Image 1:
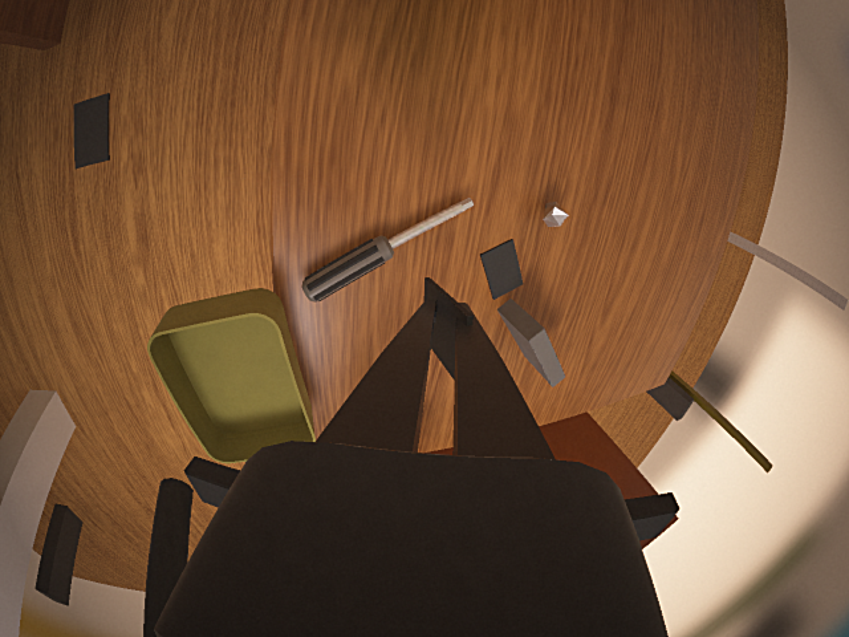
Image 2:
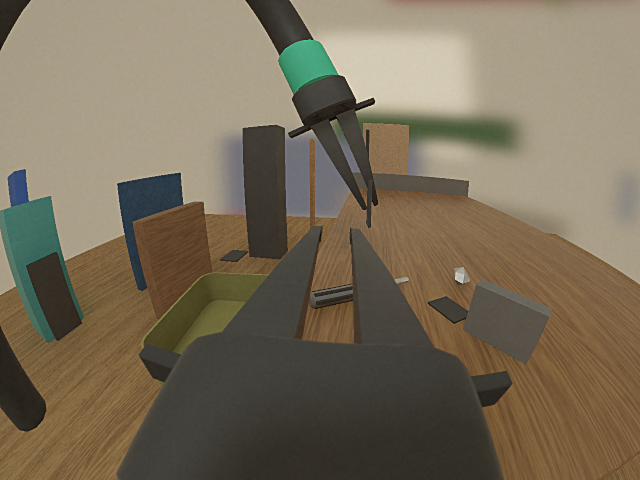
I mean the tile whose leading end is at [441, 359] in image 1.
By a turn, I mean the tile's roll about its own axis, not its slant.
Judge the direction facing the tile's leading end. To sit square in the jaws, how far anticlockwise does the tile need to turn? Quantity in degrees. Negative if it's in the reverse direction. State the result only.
23.8
